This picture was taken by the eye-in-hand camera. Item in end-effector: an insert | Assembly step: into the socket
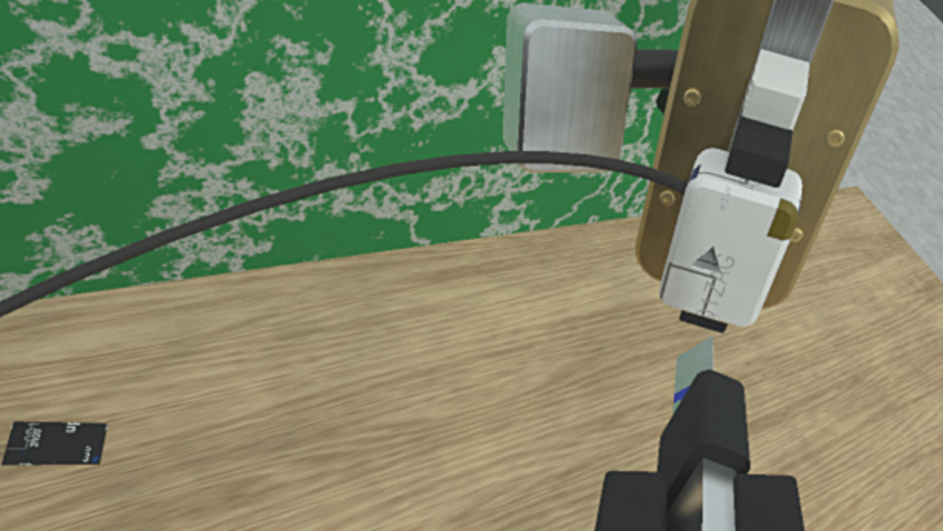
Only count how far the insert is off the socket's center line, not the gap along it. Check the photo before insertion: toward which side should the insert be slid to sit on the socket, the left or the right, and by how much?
The left, 3 mm
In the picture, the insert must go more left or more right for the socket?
More left
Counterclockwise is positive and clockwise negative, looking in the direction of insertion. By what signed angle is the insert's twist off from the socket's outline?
-11°
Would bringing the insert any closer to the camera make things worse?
Yes
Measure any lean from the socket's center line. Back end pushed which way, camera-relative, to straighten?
Away from the camera.
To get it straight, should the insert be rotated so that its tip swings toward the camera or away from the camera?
Toward the camera
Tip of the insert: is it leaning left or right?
Left.
